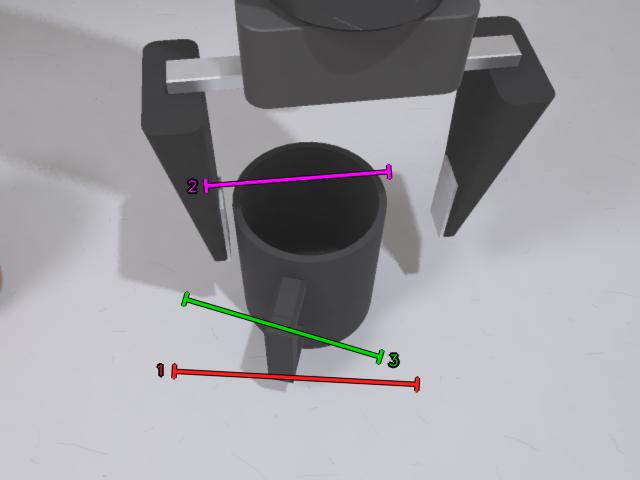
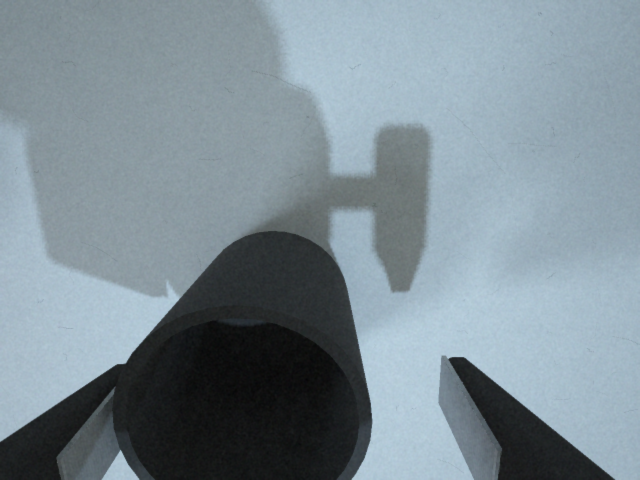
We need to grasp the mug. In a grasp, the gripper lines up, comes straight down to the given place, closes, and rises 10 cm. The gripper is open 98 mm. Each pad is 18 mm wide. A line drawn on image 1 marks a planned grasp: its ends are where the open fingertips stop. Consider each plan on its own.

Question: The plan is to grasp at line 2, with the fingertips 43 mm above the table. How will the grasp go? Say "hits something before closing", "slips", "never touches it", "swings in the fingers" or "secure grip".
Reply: slips

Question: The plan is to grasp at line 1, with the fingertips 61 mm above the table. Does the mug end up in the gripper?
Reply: No
